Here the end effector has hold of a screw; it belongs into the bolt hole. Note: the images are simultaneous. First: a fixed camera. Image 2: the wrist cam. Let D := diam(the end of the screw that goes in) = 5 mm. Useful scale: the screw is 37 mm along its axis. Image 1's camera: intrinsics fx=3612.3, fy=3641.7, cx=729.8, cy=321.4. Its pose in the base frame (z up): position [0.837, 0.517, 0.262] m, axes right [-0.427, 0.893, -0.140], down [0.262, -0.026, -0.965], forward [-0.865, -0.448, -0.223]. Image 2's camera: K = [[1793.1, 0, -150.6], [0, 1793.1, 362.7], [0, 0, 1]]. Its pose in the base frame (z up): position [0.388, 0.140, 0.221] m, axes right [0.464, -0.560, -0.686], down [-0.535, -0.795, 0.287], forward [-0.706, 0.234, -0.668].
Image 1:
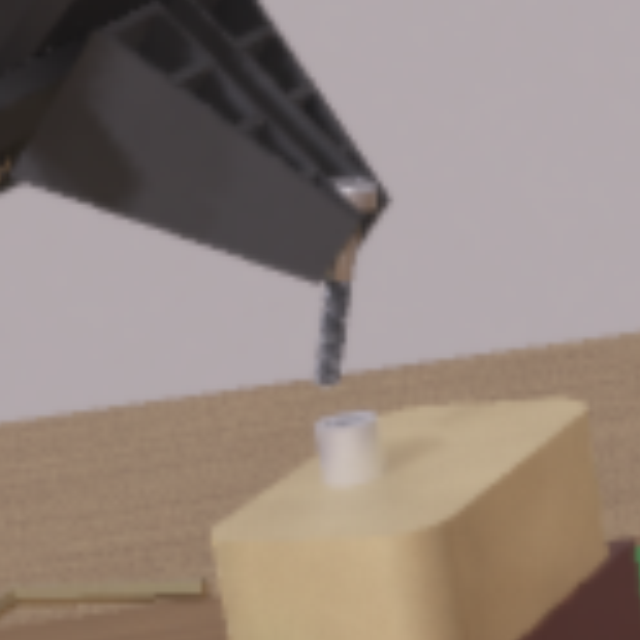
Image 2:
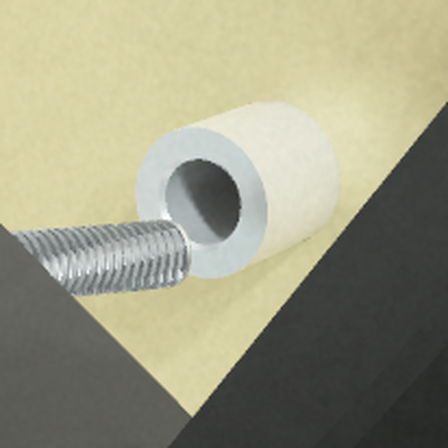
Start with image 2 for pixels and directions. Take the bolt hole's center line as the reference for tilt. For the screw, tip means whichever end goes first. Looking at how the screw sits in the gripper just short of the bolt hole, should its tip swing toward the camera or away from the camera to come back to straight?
Its tip should swing 10° away from the camera.
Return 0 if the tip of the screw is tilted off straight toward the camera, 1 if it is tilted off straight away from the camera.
0
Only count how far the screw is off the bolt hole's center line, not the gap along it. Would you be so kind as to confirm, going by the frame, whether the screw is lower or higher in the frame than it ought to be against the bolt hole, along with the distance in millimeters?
Lower, 2.5 mm
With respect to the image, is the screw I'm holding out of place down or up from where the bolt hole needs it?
down
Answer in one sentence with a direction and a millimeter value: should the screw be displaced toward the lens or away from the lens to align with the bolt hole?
It should be displaced 1.1 mm away from the lens.
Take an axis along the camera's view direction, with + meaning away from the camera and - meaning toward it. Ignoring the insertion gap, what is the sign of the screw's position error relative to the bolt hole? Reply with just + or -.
-
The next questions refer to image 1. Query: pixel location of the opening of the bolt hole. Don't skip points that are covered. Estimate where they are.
(346, 420)
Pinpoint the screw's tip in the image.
(326, 383)
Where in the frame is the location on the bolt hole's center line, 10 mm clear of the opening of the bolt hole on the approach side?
(336, 366)
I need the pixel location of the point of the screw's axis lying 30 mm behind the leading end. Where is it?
(346, 220)
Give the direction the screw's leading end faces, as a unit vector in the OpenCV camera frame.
[-0.15, 0.95, 0.26]
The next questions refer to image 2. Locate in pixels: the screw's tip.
(170, 253)
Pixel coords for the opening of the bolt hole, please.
(199, 203)
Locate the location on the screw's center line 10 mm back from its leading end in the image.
(59, 263)
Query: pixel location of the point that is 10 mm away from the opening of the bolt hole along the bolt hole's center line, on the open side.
(121, 235)
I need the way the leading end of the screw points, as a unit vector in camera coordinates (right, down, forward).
[0.85, -0.10, 0.51]
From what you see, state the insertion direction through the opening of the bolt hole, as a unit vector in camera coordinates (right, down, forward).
[0.69, -0.29, 0.67]
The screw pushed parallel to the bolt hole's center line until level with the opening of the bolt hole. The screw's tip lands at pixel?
(224, 230)
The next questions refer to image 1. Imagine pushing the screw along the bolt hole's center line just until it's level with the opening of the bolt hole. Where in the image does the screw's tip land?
(332, 421)
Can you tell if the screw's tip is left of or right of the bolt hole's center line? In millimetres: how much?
Left, 2.4 mm
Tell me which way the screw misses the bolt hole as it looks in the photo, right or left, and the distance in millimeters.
Left, 2.4 millimeters
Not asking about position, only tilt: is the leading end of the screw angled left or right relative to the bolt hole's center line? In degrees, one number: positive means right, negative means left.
-16
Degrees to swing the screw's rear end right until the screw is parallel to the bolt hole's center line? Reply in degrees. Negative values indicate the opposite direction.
-16
